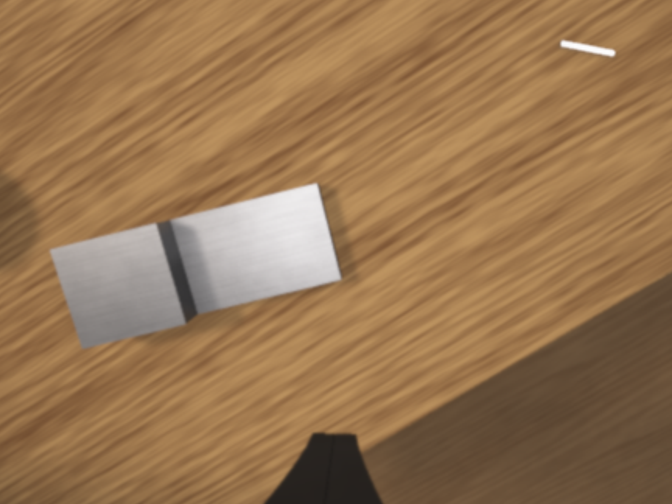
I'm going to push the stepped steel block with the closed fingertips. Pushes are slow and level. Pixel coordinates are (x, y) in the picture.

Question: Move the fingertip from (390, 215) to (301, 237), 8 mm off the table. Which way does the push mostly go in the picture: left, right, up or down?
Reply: left

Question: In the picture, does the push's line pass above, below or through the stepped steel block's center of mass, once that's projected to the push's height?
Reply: Through it

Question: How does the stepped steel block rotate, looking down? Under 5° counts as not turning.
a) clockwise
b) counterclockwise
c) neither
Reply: c
